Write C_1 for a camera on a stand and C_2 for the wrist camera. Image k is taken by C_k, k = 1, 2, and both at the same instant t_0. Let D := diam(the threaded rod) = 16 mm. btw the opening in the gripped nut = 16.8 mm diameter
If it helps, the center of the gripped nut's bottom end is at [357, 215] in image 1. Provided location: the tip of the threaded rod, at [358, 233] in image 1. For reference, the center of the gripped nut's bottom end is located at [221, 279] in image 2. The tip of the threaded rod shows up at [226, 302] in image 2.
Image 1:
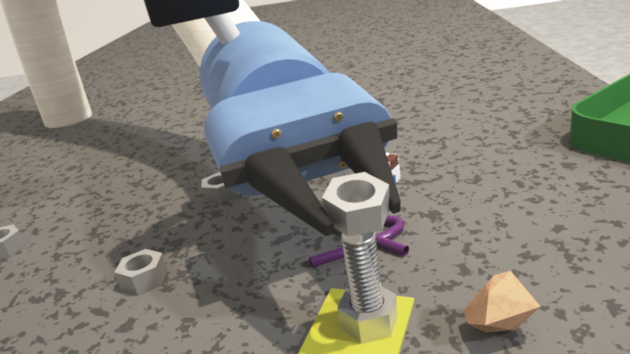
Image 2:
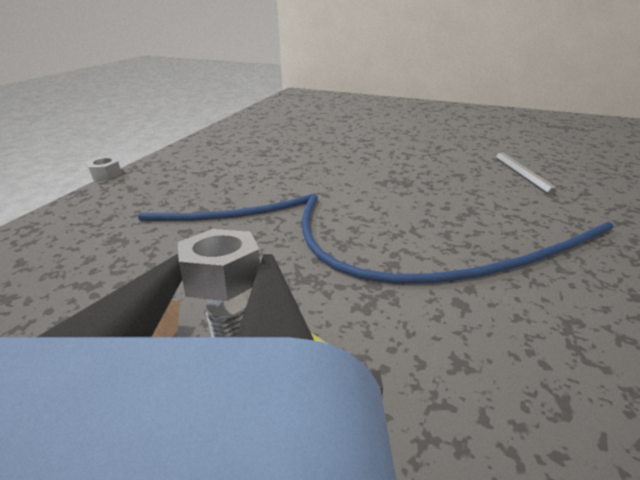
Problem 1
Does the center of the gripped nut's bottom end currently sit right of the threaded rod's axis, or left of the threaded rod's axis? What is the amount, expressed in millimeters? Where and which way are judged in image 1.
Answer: 1 mm right

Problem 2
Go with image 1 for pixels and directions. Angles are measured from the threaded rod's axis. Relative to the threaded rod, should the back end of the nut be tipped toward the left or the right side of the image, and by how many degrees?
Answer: Toward the left side, 2 degrees

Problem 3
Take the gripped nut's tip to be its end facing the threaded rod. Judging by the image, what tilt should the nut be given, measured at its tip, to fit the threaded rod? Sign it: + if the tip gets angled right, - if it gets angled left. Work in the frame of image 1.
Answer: 2°
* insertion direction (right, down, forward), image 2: [0.01, 0.83, 0.56]

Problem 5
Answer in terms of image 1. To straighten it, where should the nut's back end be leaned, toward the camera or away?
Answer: It should be leaned away from the camera.

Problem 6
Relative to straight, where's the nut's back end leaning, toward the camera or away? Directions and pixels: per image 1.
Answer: It's leaning toward the camera.
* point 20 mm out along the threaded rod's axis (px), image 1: [353, 195]
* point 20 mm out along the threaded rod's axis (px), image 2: [218, 258]
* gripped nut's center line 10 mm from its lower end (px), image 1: [356, 197]

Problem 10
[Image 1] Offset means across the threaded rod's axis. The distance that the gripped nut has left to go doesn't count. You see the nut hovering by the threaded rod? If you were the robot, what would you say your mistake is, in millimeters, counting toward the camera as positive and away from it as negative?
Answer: +1 mm

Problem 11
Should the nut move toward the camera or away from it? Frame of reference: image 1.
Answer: away
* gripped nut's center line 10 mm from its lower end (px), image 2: [218, 254]
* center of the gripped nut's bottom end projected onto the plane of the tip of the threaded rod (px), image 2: [225, 300]
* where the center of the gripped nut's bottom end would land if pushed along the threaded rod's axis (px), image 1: [359, 234]
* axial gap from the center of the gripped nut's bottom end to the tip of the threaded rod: 10 mm

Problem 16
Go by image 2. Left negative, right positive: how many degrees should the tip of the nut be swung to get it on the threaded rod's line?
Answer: 3°

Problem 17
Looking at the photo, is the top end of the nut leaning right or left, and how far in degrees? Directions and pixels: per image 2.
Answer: Right, 3°
